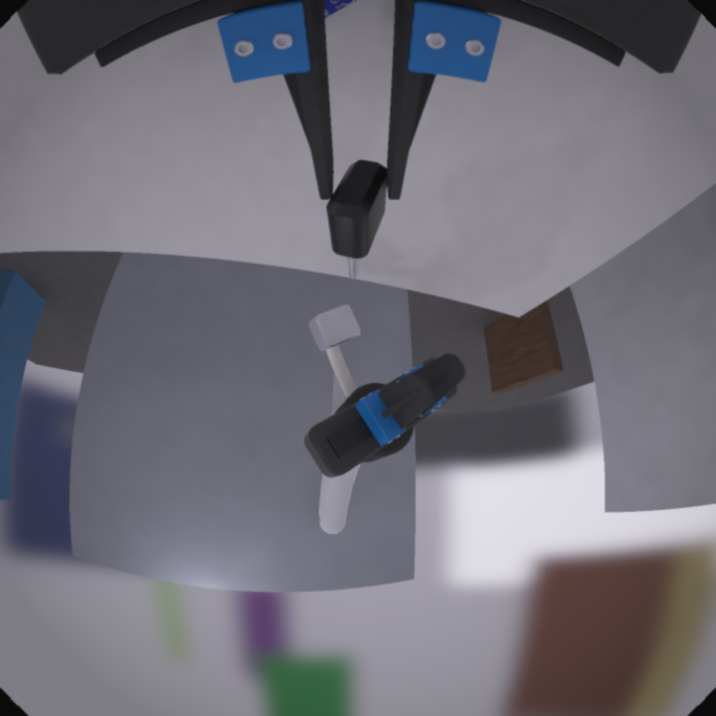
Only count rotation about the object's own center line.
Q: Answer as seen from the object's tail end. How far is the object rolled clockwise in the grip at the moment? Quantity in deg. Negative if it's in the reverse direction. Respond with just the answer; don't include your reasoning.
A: +17
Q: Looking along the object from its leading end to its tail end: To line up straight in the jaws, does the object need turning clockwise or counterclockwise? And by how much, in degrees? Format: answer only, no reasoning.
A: Clockwise, 17 deg
